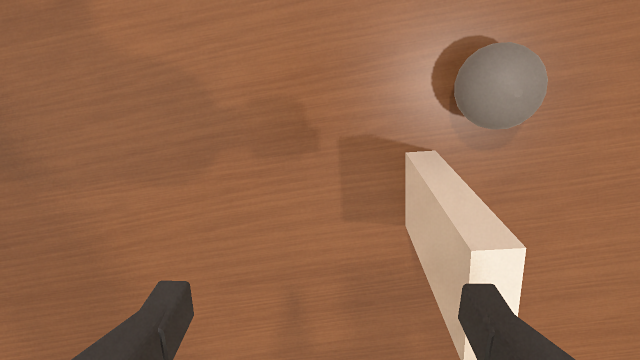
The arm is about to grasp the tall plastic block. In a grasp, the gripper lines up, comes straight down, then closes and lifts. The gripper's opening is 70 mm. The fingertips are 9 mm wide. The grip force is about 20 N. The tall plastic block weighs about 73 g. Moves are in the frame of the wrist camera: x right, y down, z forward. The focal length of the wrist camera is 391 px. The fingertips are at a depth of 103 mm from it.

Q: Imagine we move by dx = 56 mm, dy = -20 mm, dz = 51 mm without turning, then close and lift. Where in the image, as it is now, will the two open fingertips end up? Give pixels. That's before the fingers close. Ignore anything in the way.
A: [377, 209] and [556, 210]

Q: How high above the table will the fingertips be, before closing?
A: 71 mm

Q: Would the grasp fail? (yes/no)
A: no

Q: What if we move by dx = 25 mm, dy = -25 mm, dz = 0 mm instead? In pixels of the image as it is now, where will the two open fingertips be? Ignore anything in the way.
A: [286, 203] and [554, 205]

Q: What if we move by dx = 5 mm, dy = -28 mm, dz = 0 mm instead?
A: [209, 193] and [476, 195]

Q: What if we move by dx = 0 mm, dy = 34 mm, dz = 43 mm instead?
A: [229, 356] and [418, 358]

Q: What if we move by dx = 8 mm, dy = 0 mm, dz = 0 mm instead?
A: [221, 298] and [488, 301]

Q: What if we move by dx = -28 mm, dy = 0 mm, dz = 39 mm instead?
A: [149, 266] and [341, 267]

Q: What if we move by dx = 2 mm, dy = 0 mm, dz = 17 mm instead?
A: [217, 282] and [447, 284]
